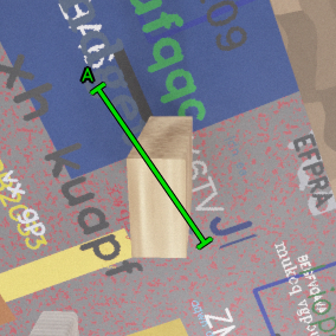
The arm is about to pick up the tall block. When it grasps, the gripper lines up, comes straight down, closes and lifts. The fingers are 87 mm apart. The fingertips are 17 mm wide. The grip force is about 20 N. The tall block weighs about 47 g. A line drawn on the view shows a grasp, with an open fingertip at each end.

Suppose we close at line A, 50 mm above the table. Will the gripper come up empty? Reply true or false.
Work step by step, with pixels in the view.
Open fingertips: (97, 88) and (204, 243)
Way in: clear.
The fingers overlap it by 29 mm from their tips.
Width at the pads: 48 mm
Once gripped, the pads press on it head-on.
Weight: about 47 g
Center of mass: (165, 177), 0 mm horizontally from the middle of where it's gripped
The pads can hold that.
Answer: false
